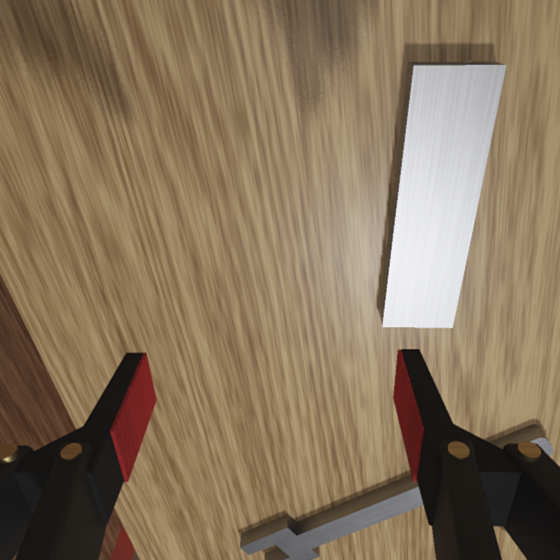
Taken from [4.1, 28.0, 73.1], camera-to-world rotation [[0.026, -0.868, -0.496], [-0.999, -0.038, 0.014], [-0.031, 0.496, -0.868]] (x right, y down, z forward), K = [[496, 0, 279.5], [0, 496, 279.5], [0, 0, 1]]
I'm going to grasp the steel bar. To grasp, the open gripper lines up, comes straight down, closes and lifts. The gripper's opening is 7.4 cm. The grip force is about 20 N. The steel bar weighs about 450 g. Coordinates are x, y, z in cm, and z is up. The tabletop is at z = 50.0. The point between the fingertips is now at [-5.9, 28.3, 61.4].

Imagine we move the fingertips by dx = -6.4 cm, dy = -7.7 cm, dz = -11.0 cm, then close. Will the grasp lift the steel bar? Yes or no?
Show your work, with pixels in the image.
Open fingertips: [349, 340] and [483, 338]
Their height above the table: 0.4 cm
Way in: clear.
Between the pads: nothing. They close 0.4 cm to the side of it.
Answer: No

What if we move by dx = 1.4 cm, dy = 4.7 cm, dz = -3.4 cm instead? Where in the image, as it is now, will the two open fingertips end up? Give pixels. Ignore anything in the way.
[40, 276] and [248, 272]

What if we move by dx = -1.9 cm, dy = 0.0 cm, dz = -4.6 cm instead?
[185, 337] and [368, 334]

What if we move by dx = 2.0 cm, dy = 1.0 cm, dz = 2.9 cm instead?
[68, 392] and [384, 390]

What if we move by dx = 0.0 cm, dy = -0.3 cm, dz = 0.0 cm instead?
[163, 376] and [406, 374]

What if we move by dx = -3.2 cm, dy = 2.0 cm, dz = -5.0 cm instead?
[144, 354] and [317, 352]

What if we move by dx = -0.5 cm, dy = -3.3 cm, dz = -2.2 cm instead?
[263, 349] and [478, 346]

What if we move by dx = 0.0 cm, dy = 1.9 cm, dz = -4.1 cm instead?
[129, 303] and [325, 299]

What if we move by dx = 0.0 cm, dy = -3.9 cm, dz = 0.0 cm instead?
[278, 381] and [525, 379]
